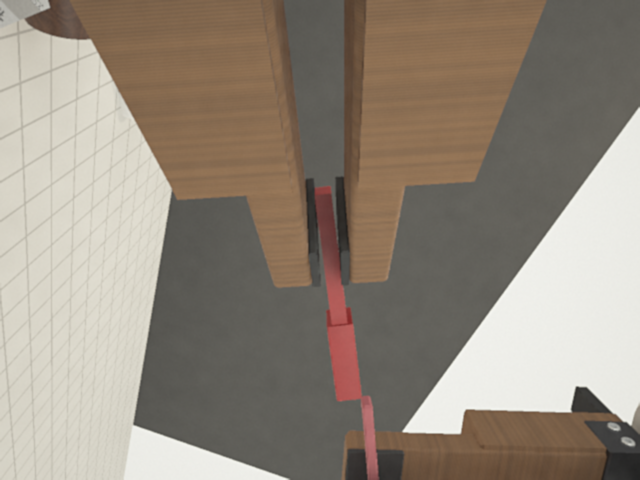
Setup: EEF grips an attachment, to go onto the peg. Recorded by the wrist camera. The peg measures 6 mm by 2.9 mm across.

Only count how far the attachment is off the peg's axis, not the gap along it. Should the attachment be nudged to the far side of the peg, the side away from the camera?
Yes
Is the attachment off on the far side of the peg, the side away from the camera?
No
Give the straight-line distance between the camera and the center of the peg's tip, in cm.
15.6 cm
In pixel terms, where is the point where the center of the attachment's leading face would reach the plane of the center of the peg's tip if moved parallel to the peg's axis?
(350, 407)
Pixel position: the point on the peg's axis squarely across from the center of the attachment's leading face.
(364, 382)
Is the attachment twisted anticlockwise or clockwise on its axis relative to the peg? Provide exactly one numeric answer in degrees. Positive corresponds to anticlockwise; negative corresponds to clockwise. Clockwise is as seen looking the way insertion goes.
-2
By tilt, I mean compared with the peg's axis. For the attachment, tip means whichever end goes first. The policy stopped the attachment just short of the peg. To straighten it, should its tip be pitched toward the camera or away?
Its tip should be pitched toward the camera.
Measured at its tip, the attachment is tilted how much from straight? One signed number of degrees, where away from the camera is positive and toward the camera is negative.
+3°
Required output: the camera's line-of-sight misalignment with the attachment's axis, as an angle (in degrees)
54°
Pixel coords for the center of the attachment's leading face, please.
(348, 389)
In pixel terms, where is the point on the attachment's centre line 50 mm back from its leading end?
(327, 228)
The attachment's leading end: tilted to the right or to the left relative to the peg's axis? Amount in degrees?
Right, 1°
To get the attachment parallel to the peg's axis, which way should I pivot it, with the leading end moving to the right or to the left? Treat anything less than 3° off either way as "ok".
ok
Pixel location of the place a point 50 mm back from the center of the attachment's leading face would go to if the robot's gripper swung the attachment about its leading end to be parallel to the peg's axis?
(332, 225)
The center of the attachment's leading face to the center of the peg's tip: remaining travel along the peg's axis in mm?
6.0 mm
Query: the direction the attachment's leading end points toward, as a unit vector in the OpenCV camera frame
[0.13, 0.94, 0.31]
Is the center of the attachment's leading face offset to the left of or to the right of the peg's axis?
Left
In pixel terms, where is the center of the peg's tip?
(366, 400)
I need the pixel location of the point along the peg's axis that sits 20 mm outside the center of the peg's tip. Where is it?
(361, 340)
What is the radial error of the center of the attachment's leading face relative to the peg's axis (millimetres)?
5.7 mm
